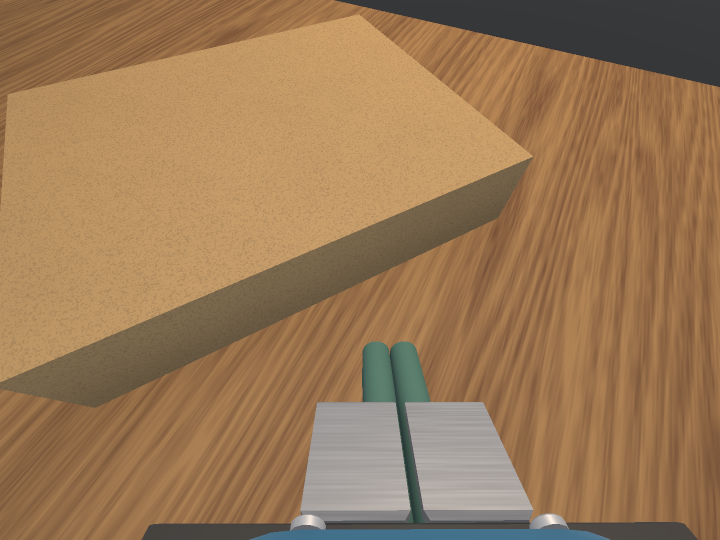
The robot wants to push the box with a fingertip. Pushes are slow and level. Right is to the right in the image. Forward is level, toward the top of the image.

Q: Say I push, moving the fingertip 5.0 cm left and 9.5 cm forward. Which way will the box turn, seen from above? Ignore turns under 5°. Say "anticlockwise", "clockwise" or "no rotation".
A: no rotation
